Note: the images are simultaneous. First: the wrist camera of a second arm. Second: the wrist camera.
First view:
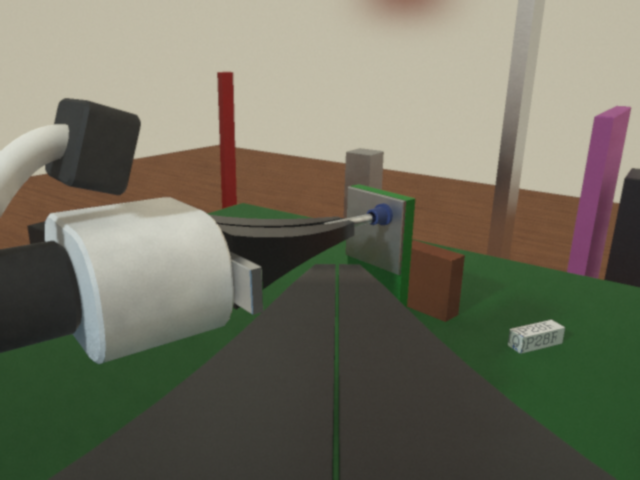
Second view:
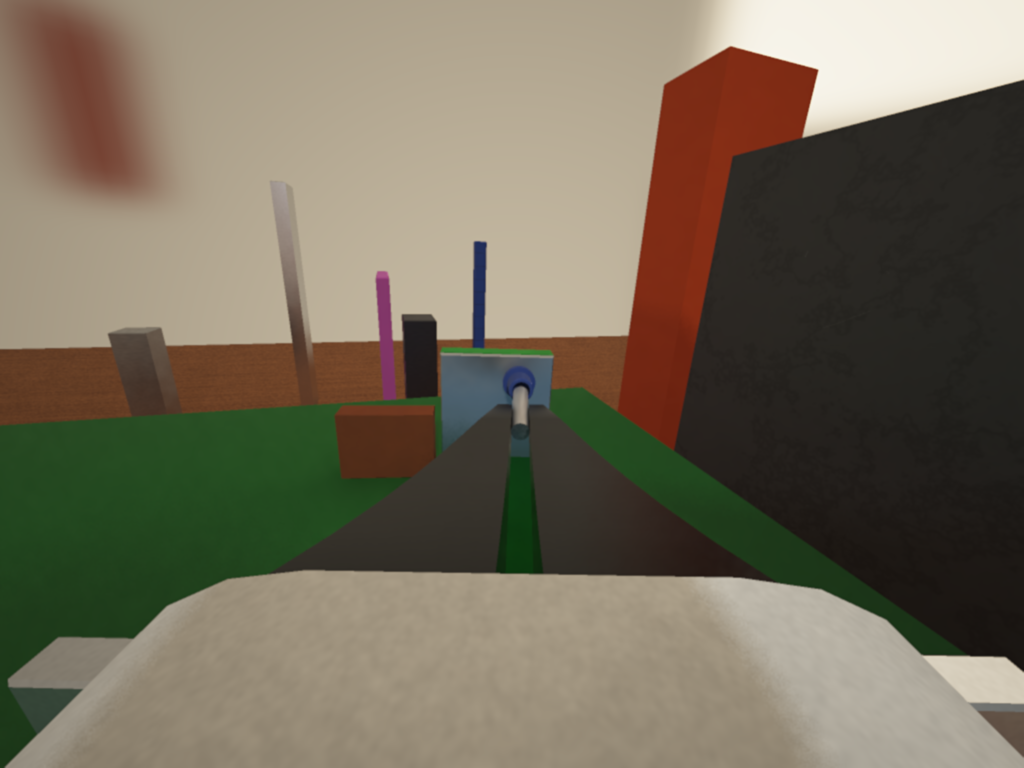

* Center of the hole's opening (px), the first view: [371, 217]
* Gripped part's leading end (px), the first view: [369, 218]
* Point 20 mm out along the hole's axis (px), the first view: [349, 223]
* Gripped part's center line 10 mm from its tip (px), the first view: [357, 221]
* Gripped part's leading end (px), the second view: [520, 393]
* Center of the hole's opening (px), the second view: [521, 390]
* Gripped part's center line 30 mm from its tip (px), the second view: [520, 424]
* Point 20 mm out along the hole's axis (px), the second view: [526, 409]
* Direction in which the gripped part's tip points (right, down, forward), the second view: [0.02, -0.32, 0.95]
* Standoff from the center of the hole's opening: 0.20 cm
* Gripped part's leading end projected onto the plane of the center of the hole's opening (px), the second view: [520, 391]
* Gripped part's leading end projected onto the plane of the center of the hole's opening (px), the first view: [371, 218]

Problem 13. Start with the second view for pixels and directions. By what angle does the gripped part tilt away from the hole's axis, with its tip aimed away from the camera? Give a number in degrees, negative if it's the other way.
1

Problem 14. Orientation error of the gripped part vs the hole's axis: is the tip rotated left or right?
Right

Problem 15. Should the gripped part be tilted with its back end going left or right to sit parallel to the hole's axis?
Right

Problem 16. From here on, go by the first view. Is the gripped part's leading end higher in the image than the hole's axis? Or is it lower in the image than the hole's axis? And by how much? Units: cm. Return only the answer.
Lower, 0.03 cm
